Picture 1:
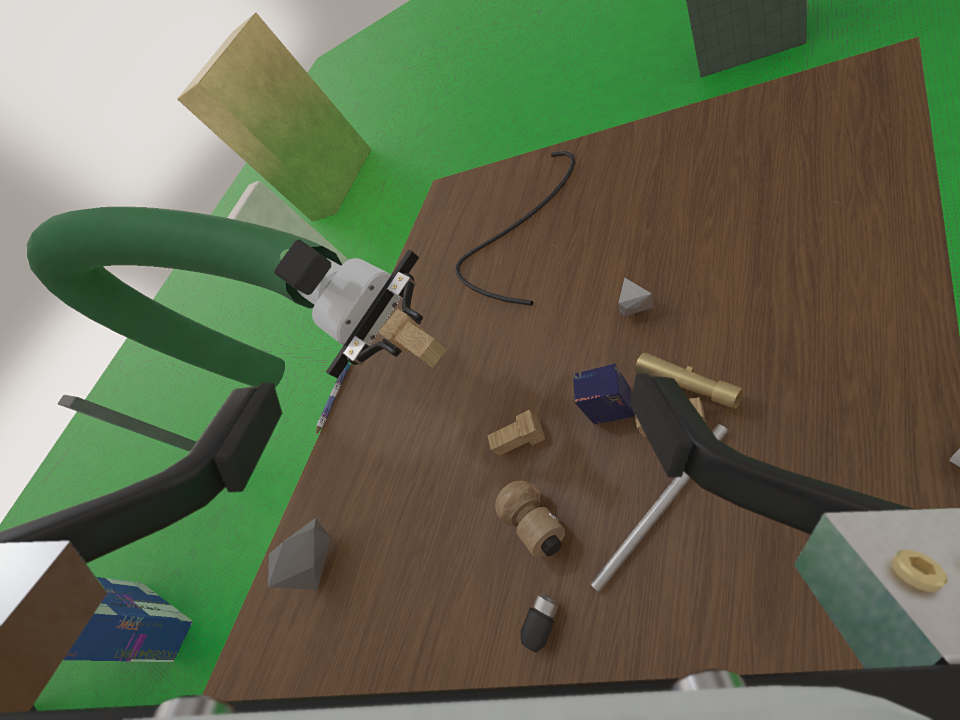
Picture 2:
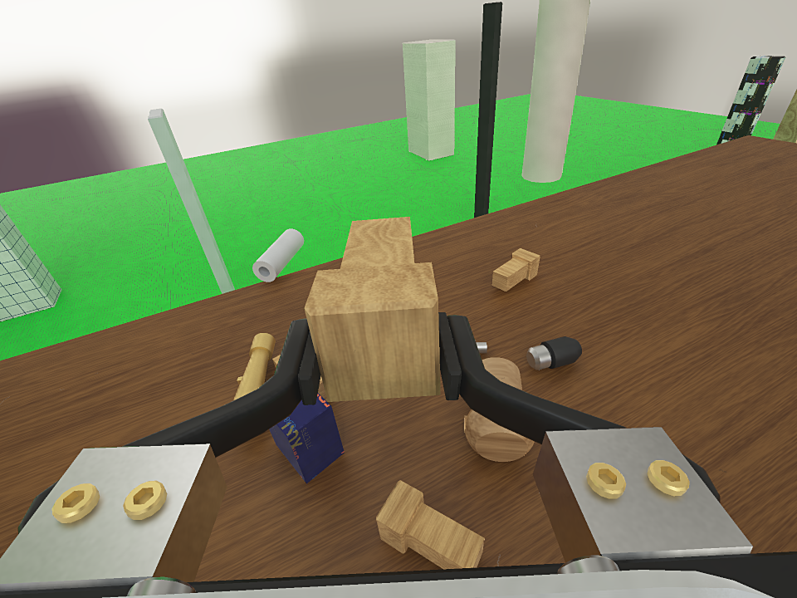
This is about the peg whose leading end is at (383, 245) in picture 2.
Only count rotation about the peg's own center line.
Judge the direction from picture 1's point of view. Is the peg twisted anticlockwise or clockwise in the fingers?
clockwise
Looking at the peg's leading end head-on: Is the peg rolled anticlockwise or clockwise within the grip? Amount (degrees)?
4.4° clockwise
